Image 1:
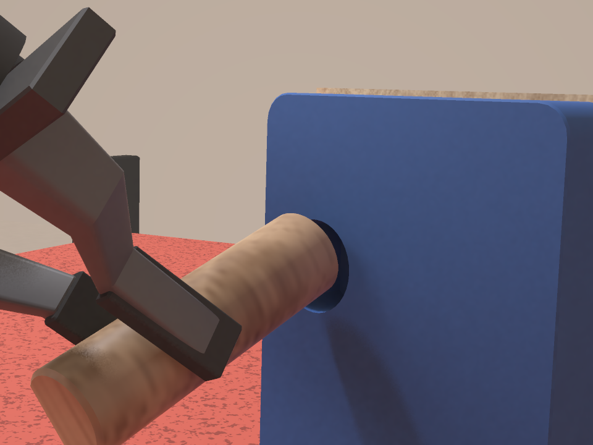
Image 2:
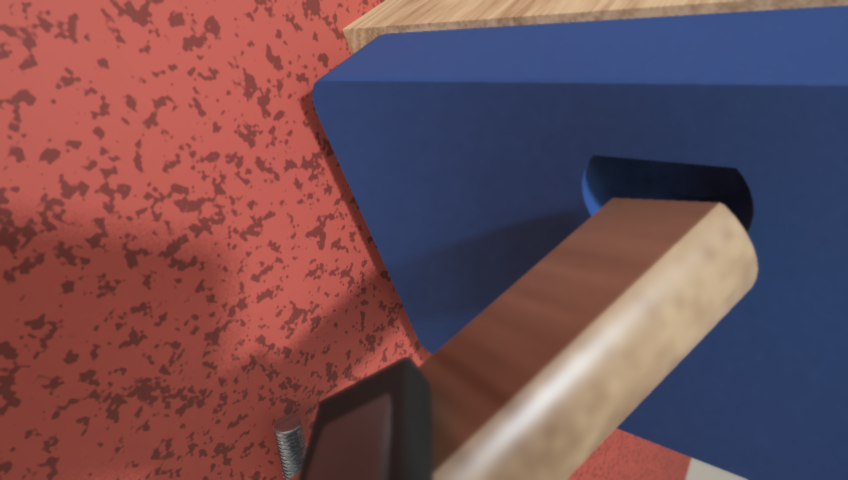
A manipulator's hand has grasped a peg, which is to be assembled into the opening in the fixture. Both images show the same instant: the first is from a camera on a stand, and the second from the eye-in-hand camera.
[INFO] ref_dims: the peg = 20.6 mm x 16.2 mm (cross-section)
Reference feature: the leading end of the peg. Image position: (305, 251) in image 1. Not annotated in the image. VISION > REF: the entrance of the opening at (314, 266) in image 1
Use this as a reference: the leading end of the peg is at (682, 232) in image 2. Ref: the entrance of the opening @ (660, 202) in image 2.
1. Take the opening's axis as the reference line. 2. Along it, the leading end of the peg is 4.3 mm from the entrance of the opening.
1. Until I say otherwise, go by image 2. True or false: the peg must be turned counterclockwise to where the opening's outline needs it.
False
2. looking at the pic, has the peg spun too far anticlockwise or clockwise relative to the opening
anticlockwise
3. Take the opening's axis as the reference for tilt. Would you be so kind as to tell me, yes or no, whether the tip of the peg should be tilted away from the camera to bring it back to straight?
Yes
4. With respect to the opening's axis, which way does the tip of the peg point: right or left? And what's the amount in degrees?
right, 17 degrees
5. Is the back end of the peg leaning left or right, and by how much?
Left, 17°
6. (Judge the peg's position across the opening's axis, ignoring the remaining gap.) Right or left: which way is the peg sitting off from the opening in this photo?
right
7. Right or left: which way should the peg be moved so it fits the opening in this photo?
left
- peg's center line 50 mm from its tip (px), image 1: (152, 357)
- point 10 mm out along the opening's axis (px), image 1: (284, 270)
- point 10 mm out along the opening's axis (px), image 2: (635, 248)
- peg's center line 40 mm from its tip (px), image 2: (455, 446)
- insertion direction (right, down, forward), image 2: [0.55, -0.64, 0.54]
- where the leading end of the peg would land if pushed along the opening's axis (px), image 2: (691, 212)
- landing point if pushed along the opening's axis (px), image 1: (318, 249)
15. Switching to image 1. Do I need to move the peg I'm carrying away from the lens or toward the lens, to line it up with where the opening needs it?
I need to move it away from the lens.
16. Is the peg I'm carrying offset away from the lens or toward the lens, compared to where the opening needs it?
It's offset toward the lens.
